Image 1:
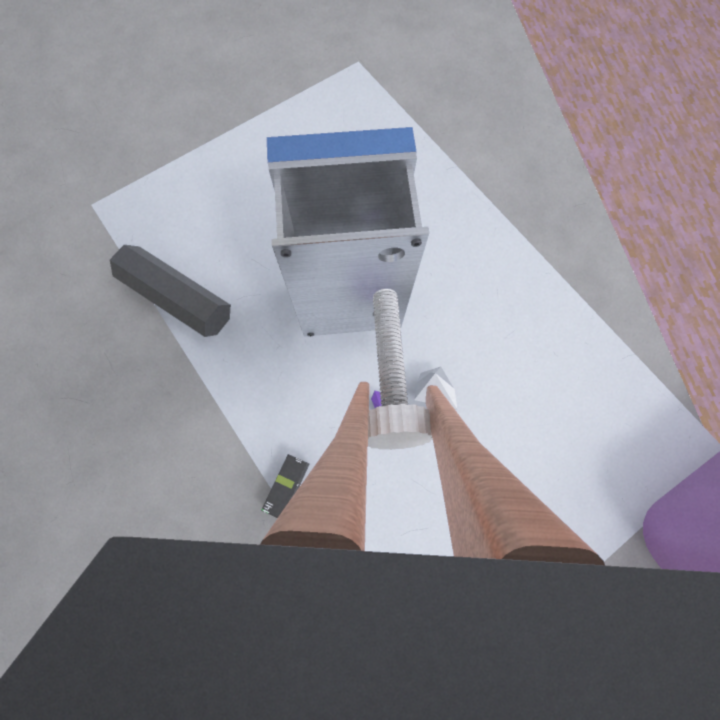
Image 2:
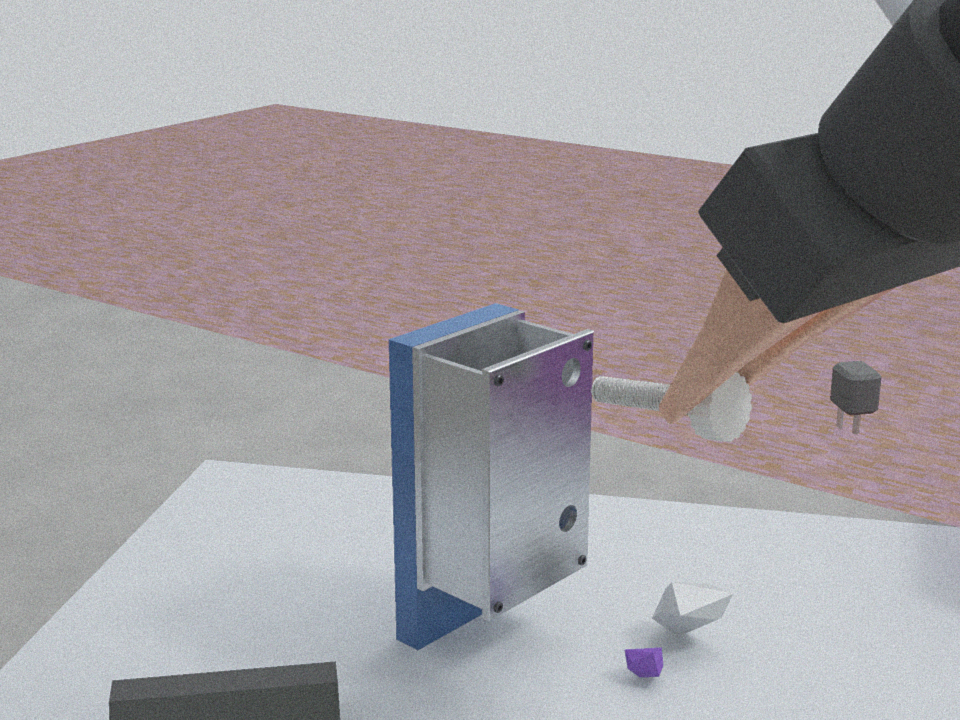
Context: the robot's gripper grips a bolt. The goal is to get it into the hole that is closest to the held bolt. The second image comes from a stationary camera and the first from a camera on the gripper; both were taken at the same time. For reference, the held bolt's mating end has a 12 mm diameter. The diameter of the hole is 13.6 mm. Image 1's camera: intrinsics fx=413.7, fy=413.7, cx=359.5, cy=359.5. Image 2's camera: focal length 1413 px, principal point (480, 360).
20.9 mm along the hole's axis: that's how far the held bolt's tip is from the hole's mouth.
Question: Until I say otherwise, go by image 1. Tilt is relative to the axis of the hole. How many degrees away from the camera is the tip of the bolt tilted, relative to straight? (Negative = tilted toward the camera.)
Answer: 9°
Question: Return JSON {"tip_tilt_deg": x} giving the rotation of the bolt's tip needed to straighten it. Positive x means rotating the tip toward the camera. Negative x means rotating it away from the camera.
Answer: {"tip_tilt_deg": 9}
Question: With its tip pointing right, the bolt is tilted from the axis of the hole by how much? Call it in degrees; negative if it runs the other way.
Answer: +2
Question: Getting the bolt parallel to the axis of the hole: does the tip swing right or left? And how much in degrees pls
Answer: 2 degrees left
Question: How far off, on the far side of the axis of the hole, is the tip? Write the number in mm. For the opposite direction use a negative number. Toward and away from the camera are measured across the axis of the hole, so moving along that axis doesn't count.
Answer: +0.4
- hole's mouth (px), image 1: (391, 255)
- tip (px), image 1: (384, 295)
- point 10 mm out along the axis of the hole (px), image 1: (393, 273)
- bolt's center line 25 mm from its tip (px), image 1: (389, 341)
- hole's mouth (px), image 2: (571, 372)
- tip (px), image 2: (599, 389)
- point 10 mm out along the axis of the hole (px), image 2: (588, 377)
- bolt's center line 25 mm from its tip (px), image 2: (643, 395)
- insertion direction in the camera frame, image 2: [-0.74, -0.23, 0.64]
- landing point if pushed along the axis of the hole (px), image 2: (563, 378)
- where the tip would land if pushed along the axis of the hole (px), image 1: (380, 257)
